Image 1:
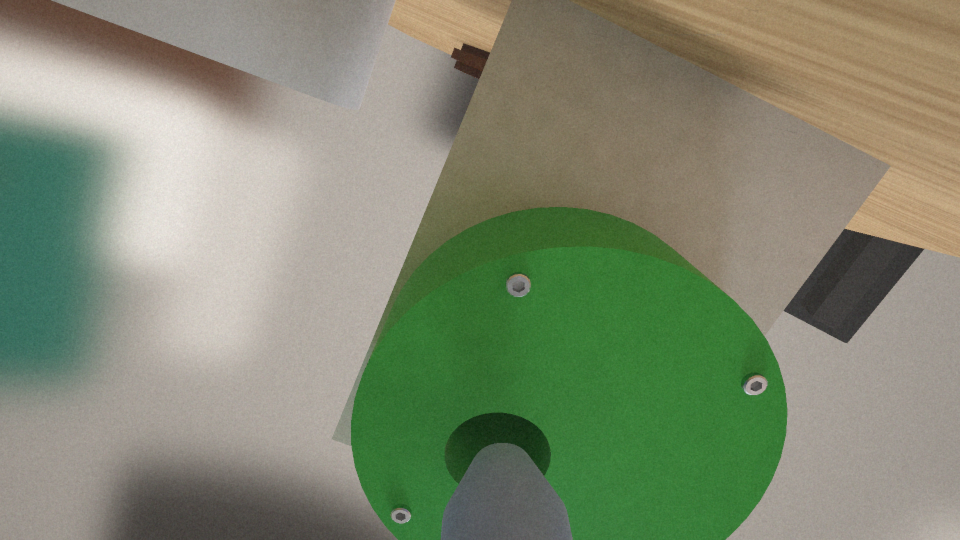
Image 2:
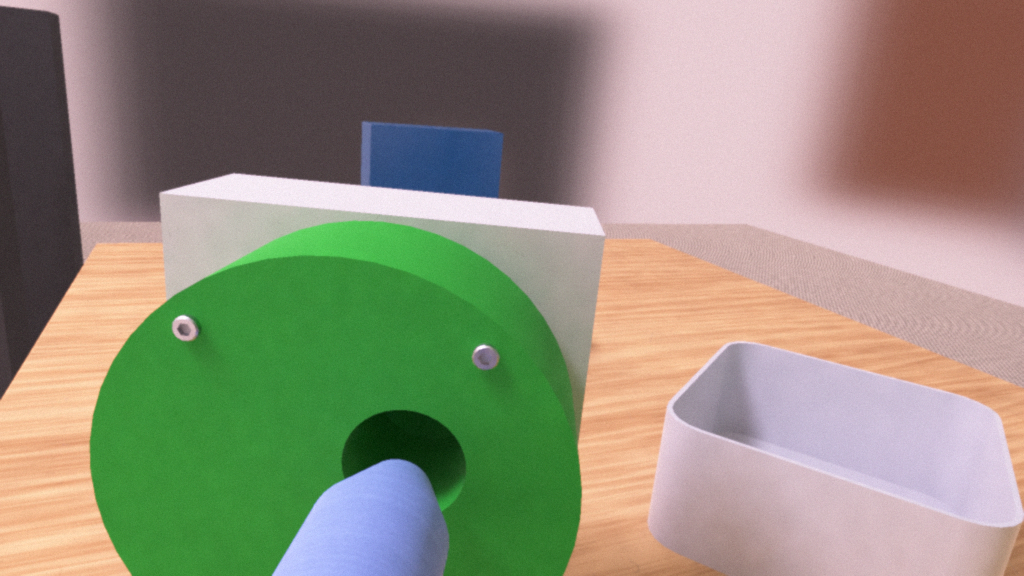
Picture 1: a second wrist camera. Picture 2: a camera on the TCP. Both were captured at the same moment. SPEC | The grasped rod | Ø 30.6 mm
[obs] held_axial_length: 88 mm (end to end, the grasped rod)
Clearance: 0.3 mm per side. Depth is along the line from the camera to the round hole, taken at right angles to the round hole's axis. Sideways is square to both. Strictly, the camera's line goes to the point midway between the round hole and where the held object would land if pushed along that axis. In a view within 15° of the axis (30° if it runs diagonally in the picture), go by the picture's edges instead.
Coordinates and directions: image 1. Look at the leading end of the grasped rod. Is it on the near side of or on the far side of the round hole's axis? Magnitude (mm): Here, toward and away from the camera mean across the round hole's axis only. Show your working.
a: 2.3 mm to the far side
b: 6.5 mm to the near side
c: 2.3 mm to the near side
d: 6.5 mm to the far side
Image 1: leading end at (501, 466), round hole at (497, 456)
Image 2: leading end at (397, 490), round hole at (403, 466)
Let g be the gap along the axis, d the offset away from image 1's camera, and s the offset to the right in image 1
s ≈ 1.2 mm
In image 1 it looks 2.5 mm out along the axis: 0.67 g + 0.74 d = 2.5
In image 2 it looks 5.5 mm out along the axis: 0.55 g - 0.62 d + 0.55 s = 5.5
Solving: g = 6.2 mm, d = -2.3 mm
Final answer: c

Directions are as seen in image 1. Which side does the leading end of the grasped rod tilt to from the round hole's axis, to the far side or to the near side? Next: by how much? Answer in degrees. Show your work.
Leading end at (501, 466)
20 mm back along its center line: (505, 529)
If it were straight, that would be at (504, 527)
The difference has a component of 1.4 px to the far side
At about 3.11 px/mm, that's 1.4 / 3.11 = 0.5 mm
Its back end leans asin(0.5 / 20) = 1° that way, so its leading end points to the near side
Final answer: Near side, 1°
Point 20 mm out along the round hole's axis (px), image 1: (499, 513)
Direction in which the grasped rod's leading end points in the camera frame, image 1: [0.00, -0.37, 0.93]
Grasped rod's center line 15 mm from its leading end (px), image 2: (382, 528)
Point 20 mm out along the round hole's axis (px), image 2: (385, 516)
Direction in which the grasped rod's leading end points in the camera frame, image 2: [0.05, -0.27, 0.96]
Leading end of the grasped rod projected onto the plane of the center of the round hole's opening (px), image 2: (403, 475)
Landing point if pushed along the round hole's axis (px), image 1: (501, 450)

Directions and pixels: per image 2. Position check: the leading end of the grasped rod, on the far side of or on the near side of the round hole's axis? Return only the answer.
Far side

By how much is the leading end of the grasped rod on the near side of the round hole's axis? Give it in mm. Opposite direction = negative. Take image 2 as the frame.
-2.5

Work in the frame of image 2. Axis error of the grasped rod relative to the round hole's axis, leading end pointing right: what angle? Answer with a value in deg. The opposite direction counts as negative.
+1
